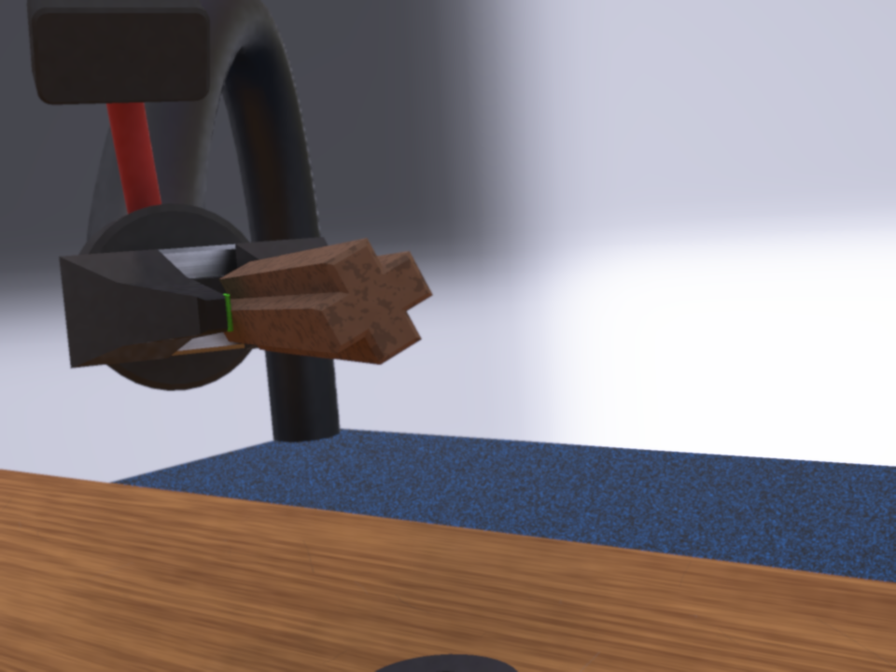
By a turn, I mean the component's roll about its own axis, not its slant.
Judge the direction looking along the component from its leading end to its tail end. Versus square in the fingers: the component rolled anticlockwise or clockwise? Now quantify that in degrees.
24° anticlockwise

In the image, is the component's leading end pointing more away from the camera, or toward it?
Toward

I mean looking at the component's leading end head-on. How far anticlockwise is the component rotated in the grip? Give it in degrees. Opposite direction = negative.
24

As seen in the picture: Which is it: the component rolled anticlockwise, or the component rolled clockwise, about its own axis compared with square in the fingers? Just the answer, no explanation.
Anticlockwise

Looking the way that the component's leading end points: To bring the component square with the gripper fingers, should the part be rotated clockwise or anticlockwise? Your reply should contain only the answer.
Anticlockwise
